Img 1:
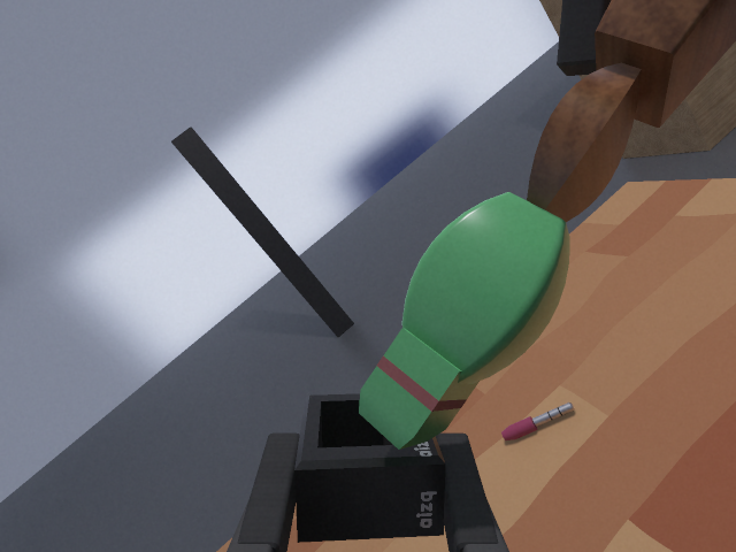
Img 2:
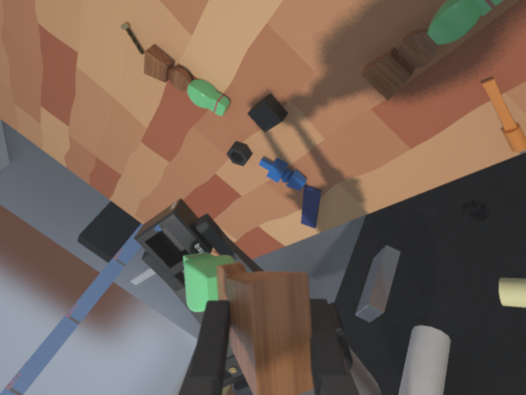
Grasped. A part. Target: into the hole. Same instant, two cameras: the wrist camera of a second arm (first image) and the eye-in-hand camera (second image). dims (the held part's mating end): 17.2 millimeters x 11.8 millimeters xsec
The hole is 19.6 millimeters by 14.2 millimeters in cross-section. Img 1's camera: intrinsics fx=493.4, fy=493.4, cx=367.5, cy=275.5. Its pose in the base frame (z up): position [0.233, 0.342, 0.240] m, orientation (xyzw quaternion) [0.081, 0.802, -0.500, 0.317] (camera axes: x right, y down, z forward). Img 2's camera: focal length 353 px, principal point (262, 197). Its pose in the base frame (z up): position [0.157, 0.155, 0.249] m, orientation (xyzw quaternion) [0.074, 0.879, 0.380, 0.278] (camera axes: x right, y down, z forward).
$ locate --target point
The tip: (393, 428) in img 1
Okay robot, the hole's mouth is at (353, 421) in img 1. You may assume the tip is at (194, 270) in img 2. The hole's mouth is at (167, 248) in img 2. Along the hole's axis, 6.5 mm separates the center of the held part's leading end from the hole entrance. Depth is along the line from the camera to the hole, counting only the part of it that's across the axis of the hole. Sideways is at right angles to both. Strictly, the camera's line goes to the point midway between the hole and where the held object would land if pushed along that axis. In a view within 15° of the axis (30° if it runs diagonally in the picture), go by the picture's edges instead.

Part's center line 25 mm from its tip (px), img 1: (473, 312)
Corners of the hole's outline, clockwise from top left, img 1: (321, 401), (383, 399), (392, 445), (317, 447)
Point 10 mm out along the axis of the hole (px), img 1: (352, 376)
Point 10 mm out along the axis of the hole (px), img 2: (162, 259)
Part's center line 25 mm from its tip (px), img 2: (207, 279)
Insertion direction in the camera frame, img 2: [0.02, -0.40, 0.92]
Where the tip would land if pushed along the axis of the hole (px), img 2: (197, 262)
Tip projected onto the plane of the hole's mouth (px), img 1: (393, 460)
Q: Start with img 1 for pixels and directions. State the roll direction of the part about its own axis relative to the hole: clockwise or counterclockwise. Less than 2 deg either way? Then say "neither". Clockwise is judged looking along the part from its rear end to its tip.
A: Clockwise
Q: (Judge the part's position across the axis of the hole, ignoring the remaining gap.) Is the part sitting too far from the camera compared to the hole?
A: No
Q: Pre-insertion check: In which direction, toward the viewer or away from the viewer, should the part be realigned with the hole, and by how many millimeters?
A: Away from the viewer, 14.6 mm
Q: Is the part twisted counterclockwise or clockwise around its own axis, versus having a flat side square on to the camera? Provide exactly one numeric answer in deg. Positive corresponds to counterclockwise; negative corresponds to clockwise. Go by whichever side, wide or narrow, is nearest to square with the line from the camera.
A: -16
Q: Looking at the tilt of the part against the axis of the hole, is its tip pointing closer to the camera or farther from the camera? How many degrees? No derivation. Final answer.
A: 7 deg closer
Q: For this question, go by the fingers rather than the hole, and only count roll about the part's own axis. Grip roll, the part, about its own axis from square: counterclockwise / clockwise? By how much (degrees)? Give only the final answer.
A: 3 deg counterclockwise
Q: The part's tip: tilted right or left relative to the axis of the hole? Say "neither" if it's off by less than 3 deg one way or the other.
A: Left
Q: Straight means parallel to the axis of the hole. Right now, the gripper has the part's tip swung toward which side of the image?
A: Left
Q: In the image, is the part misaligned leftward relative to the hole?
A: No
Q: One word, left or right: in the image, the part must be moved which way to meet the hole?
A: left
